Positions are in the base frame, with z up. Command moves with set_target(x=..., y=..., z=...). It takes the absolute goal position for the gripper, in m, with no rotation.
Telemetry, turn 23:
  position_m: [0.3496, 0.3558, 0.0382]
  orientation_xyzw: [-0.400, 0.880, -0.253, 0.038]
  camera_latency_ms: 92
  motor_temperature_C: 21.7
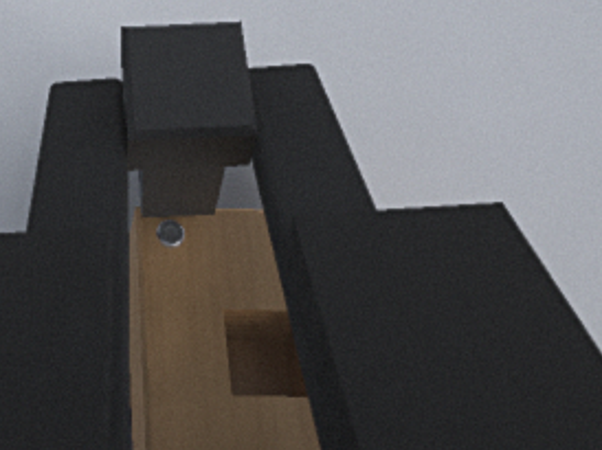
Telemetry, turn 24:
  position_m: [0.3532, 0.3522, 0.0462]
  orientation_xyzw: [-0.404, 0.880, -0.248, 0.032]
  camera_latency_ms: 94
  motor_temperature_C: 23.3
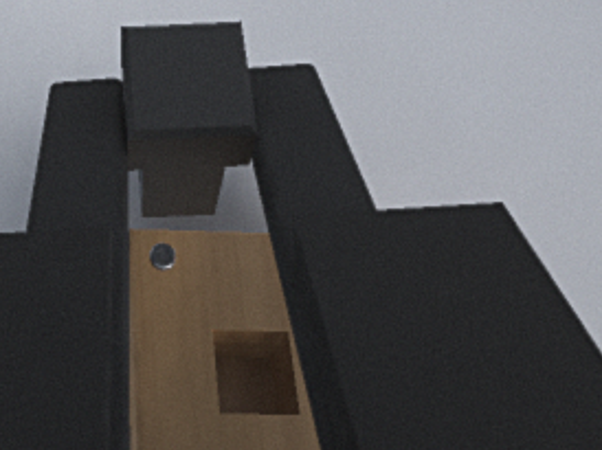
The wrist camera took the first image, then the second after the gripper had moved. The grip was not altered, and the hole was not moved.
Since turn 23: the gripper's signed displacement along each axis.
[0.0036, -0.0036, 0.0080]
